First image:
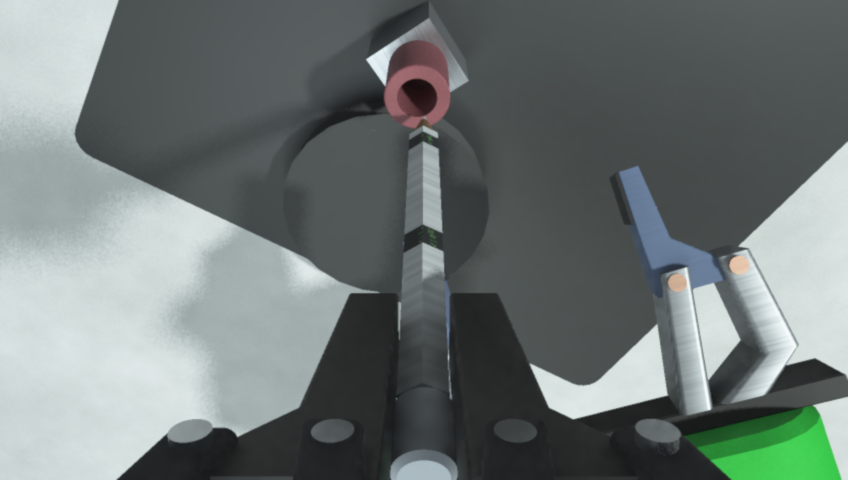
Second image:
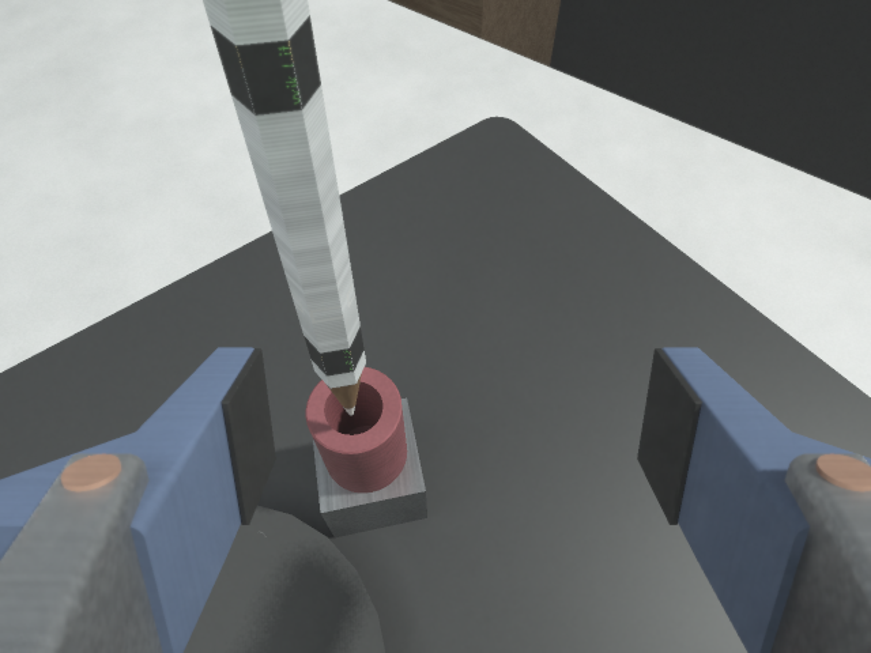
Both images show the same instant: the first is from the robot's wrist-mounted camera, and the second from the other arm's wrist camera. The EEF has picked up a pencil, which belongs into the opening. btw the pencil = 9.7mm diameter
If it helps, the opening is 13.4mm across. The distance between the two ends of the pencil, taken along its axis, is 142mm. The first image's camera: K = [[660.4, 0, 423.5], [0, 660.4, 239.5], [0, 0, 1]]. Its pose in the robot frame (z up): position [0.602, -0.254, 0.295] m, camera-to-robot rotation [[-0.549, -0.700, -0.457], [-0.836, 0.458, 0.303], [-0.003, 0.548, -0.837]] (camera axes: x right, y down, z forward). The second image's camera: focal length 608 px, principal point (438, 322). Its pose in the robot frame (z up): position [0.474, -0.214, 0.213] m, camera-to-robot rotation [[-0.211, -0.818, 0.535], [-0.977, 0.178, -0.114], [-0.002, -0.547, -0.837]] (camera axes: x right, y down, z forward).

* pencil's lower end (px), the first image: (423, 117)
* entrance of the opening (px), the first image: (417, 98)
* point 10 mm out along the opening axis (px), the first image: (416, 109)
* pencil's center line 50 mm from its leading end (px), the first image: (423, 186)
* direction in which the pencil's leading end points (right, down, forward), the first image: [0.00, -0.52, 0.86]
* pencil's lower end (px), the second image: (351, 413)
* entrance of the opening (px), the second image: (353, 407)
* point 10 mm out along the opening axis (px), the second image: (348, 387)
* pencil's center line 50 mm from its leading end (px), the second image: (315, 258)
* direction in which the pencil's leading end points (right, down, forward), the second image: [-0.01, 0.57, 0.82]
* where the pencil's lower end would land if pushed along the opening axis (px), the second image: (355, 426)
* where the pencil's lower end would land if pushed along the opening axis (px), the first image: (424, 109)

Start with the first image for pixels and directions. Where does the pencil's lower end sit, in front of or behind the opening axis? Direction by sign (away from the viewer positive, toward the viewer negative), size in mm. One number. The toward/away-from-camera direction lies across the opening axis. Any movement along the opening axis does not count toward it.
4.0

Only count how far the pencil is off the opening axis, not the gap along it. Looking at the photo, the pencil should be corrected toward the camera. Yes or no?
Yes

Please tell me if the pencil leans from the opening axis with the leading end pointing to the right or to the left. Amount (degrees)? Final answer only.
0°

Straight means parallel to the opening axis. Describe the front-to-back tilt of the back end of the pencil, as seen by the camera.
Leaning toward the camera

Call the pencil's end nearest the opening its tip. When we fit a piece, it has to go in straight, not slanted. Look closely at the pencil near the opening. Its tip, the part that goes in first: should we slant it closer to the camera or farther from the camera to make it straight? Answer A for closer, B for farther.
A

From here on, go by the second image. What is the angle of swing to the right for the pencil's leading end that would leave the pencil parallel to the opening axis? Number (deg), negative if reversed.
1

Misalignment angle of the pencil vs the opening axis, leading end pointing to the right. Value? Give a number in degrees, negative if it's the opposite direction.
-1
